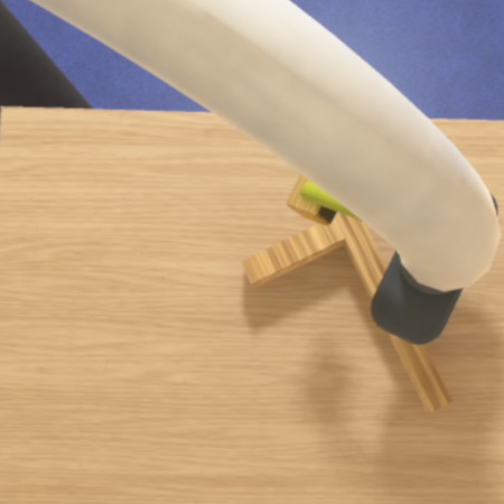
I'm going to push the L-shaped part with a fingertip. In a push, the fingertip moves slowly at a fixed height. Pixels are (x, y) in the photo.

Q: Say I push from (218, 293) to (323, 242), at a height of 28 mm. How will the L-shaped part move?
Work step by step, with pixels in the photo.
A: In the photo, it goes mostly right.
The center of mass is at (359, 290).
The push's line passes above the center of mass.
Pushing right, above the center of mass, turns it clockwise.
Answer: It slides, and turns clockwise by about 25° (seen from above).
